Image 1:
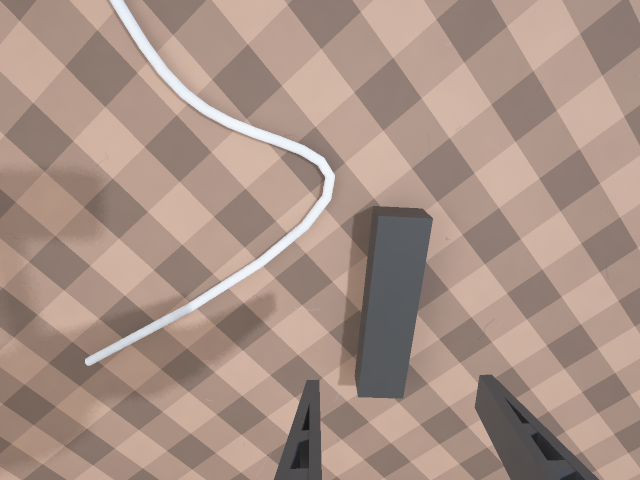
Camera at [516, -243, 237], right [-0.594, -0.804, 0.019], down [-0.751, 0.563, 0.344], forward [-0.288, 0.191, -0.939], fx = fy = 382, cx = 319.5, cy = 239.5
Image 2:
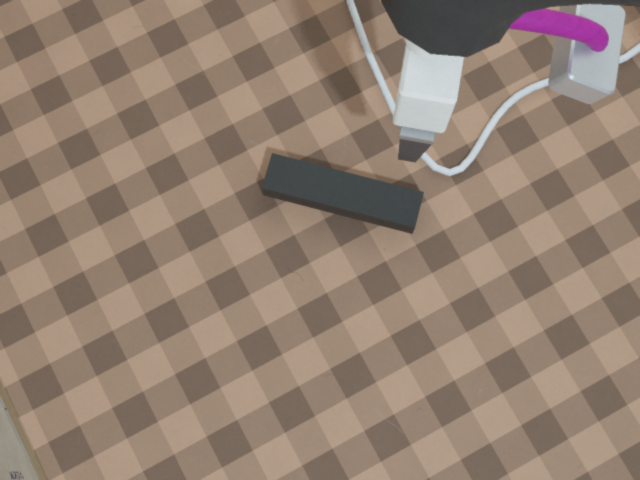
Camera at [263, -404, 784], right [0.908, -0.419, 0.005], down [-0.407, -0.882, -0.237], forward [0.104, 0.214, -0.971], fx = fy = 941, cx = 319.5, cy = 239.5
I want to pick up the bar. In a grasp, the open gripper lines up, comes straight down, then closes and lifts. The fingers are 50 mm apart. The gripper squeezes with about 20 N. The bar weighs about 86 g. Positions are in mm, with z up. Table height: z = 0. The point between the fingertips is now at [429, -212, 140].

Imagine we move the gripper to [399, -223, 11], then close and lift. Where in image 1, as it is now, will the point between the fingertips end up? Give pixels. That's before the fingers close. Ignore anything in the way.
[395, 271]

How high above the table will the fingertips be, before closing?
11 mm

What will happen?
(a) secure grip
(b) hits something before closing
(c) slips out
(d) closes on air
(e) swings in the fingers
a
